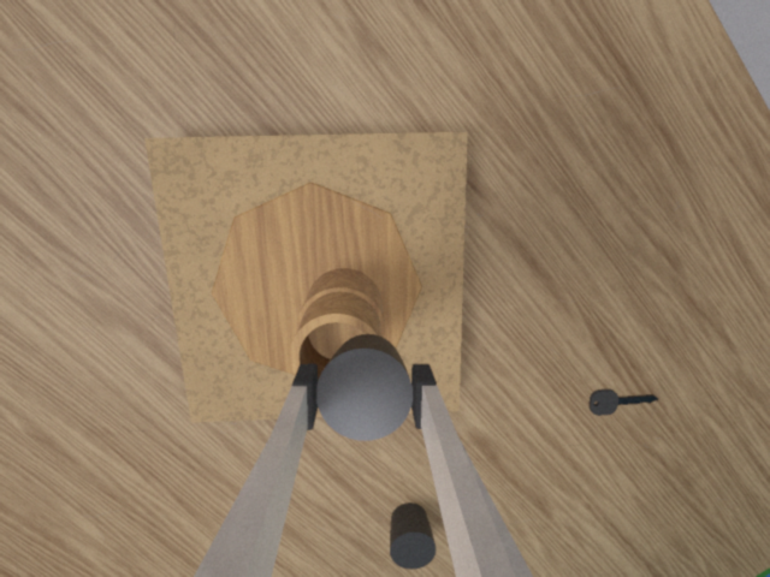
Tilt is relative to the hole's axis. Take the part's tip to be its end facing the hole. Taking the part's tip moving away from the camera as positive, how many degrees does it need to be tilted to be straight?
-8°
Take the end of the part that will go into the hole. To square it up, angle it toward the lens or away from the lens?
Toward the lens
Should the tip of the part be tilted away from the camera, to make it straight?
No
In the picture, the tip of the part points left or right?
right
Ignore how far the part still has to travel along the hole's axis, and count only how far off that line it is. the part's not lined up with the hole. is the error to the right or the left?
to the right
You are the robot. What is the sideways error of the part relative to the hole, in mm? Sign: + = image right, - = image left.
+13.0 mm
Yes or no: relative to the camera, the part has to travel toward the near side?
Yes
